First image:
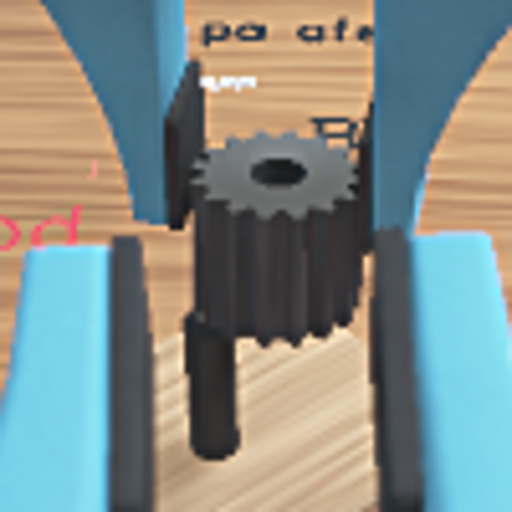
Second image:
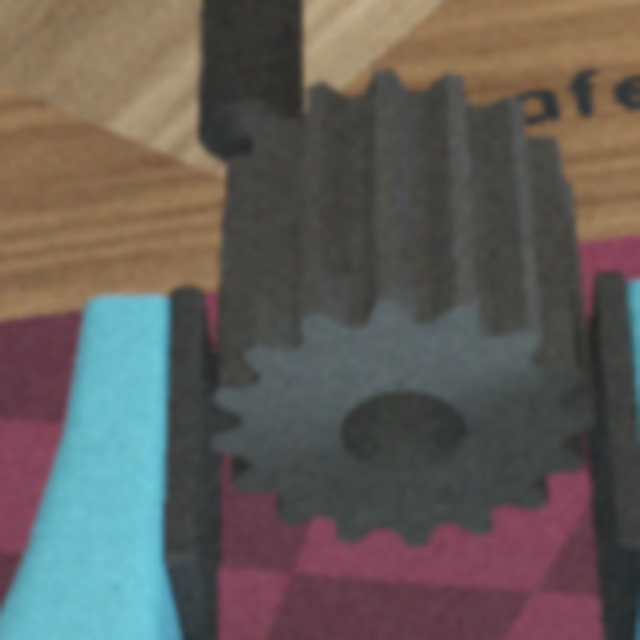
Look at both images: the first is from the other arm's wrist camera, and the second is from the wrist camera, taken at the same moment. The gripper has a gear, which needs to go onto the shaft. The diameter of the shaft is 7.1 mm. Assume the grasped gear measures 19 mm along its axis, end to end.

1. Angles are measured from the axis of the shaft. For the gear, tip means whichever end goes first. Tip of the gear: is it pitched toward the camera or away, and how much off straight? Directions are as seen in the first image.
Toward, 9.2°
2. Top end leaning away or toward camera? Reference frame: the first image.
away
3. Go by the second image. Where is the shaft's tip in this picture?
(250, 154)
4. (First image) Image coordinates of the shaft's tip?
(208, 313)
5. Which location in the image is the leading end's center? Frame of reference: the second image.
(397, 200)
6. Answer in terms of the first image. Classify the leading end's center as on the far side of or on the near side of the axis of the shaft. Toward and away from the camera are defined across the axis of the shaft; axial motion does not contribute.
near side
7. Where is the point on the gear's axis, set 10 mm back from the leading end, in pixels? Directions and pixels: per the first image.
(277, 234)
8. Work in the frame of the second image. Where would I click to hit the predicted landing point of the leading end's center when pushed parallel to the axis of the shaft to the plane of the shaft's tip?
(396, 149)
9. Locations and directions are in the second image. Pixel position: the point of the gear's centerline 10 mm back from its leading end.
(400, 314)
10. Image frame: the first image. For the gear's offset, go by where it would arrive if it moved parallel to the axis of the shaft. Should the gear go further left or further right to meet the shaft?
left
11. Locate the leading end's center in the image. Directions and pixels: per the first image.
(276, 299)
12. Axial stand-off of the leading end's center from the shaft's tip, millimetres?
4.1 mm
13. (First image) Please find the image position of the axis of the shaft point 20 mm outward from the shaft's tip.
(202, 198)
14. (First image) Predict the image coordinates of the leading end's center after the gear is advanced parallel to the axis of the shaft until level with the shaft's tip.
(277, 322)
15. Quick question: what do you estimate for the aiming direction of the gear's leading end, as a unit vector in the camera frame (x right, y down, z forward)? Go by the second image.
[-0.02, -0.74, 0.67]
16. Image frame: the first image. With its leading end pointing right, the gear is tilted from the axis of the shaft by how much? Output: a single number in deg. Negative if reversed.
-1.9
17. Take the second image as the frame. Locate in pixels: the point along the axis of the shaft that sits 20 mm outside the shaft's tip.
(247, 418)
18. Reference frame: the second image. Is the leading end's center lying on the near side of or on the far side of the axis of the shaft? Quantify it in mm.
near side, 0.4 mm
